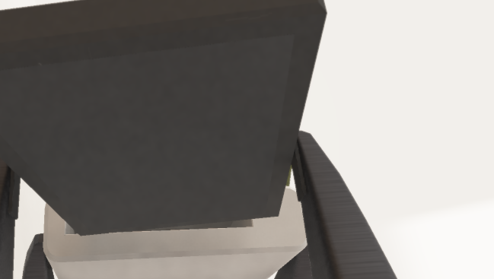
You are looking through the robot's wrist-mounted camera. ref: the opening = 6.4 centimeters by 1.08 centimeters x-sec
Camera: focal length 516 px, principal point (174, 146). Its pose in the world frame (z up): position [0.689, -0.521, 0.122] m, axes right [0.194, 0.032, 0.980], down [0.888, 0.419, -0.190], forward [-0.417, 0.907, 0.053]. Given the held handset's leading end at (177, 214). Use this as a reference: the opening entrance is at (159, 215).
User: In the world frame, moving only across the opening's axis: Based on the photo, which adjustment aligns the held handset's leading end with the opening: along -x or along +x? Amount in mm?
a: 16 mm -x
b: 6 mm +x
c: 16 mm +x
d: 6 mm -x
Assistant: d
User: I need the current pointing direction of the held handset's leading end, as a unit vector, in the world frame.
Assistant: [0.02, 1.00, 0.07]
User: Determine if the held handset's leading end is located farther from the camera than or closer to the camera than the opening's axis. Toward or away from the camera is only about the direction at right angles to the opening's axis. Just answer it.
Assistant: closer
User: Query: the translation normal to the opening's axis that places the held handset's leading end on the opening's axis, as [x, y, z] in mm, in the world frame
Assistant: [-6.0, -0.4, -3.4]
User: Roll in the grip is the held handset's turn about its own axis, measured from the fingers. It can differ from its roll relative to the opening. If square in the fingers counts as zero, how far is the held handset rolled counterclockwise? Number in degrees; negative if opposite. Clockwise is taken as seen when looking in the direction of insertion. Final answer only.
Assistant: 0
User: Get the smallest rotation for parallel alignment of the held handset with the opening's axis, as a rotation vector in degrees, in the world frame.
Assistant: [-11, 0, 1]
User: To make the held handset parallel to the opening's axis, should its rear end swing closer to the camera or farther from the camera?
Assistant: farther
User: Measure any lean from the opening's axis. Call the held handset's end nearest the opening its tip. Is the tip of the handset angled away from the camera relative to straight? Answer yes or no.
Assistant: yes
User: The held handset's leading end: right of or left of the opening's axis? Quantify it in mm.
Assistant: right, 6 mm
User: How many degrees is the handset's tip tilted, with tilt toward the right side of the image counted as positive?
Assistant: 11°
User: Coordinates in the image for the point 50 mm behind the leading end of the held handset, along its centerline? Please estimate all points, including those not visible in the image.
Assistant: (154, 147)
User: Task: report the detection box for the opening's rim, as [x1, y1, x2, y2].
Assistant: [65, 197, 252, 234]
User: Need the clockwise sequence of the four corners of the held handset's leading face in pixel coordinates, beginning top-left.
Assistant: (85, 214), (270, 196), (273, 214), (84, 233)
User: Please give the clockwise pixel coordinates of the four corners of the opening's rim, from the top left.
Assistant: (66, 203), (248, 197), (252, 226), (65, 234)
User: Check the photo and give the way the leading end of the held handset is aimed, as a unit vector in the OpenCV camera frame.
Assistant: [0.11, 0.42, 0.90]
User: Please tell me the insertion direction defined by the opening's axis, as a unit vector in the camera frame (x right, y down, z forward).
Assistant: [-0.09, 0.44, 0.89]
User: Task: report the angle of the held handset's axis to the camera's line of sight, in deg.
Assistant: 19°
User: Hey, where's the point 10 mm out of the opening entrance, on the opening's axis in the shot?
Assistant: (161, 205)
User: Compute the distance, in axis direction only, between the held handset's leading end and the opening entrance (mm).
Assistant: 16 mm
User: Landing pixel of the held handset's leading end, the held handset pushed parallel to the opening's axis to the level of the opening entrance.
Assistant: (172, 230)
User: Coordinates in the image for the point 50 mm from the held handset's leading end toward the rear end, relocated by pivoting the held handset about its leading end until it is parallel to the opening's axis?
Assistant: (198, 143)
